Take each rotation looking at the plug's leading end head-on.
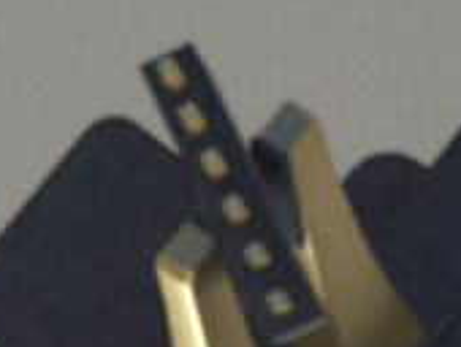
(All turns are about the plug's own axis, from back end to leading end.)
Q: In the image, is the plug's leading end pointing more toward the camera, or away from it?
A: toward
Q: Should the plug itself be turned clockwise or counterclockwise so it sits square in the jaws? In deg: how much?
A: counterclockwise, 28°
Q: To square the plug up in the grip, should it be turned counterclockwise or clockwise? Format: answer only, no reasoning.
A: counterclockwise
